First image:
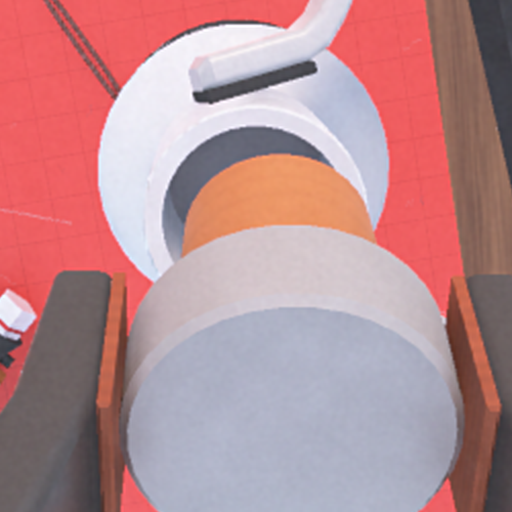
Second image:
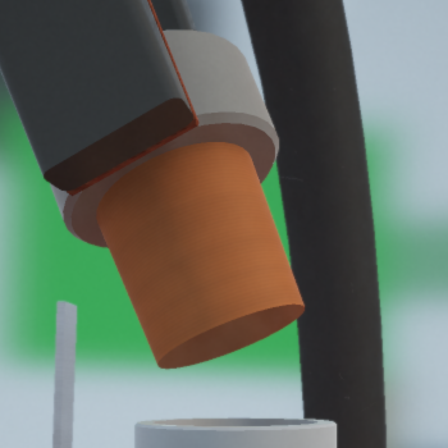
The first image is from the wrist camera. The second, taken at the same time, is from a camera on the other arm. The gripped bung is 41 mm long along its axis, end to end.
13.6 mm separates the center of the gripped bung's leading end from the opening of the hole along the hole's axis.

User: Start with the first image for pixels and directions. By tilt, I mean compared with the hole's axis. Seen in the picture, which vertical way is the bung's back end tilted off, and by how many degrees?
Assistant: Down, 22°

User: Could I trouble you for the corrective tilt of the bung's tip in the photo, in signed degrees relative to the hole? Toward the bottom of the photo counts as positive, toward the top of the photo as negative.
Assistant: +22°

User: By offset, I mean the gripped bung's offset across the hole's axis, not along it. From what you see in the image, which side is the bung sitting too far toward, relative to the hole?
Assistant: The right

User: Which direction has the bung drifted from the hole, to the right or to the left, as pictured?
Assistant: It has drifted to the right.
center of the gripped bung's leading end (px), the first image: (277, 236)
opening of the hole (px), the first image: (255, 219)
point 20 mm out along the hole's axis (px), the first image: (262, 246)
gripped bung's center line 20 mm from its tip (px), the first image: (283, 324)
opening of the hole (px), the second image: (234, 421)
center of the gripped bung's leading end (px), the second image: (231, 338)
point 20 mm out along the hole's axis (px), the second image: (234, 301)
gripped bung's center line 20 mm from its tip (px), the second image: (188, 227)
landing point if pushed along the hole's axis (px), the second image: (231, 422)
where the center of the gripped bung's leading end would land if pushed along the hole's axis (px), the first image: (272, 218)
